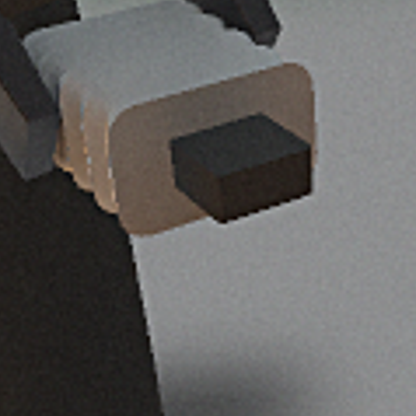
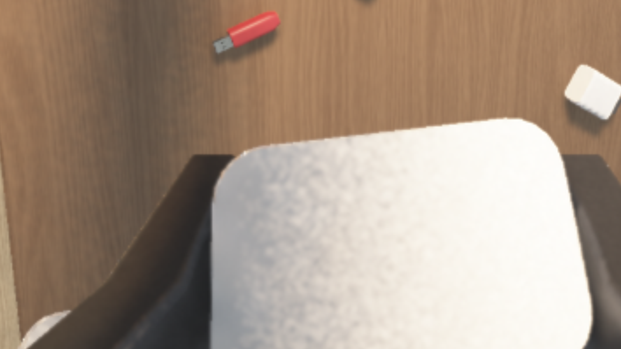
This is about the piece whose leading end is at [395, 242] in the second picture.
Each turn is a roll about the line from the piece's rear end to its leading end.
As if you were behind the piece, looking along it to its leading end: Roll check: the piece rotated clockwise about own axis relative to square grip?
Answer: no

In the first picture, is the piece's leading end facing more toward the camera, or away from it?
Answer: toward

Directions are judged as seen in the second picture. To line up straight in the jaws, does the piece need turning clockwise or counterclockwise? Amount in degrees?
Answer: 6 degrees clockwise
